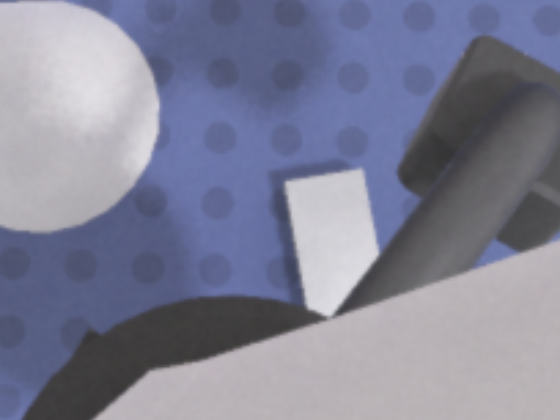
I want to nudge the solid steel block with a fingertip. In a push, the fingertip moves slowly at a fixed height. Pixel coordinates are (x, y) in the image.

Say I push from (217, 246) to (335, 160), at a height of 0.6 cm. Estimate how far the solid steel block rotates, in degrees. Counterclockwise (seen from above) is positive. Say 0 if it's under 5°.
-51
